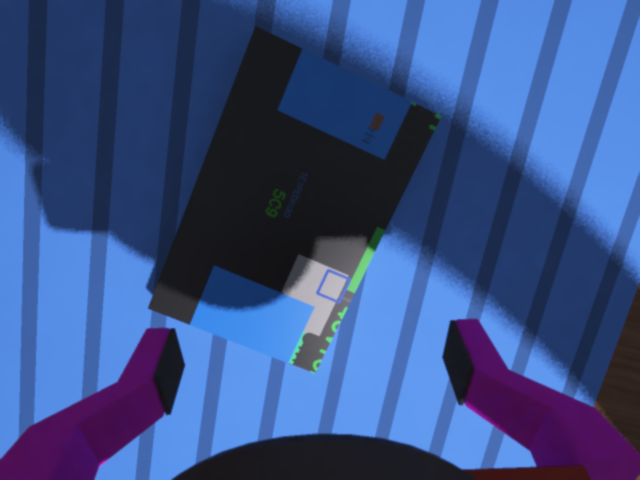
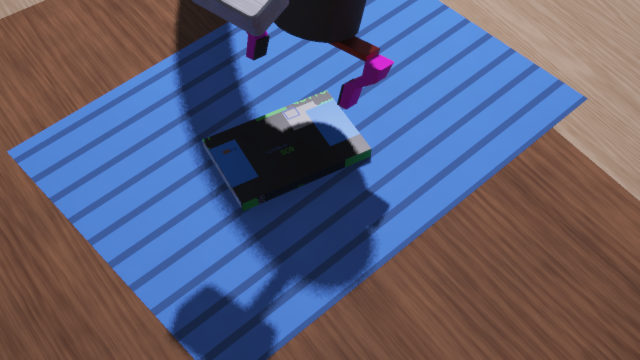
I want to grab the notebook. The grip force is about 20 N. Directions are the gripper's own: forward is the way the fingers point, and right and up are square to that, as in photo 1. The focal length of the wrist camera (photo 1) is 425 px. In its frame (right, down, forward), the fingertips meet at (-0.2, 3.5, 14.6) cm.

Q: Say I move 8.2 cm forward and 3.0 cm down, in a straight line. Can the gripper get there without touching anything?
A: No

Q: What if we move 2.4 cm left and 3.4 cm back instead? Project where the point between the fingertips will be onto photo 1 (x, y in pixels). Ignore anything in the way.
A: (230, 438)

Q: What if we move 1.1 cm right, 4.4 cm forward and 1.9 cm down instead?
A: (337, 297)
